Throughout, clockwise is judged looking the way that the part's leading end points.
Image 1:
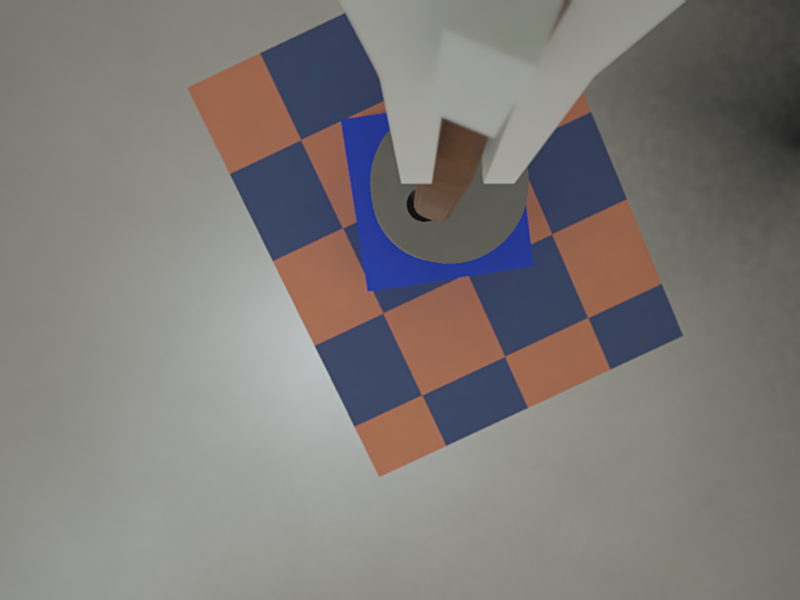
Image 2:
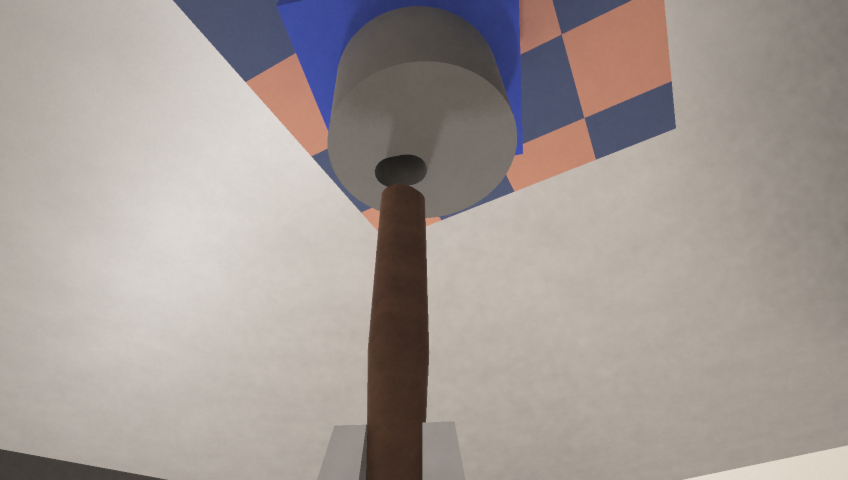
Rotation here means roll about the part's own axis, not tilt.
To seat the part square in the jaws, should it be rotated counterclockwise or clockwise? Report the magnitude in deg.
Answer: 22° counterclockwise
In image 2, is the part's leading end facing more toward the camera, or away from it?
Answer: Away
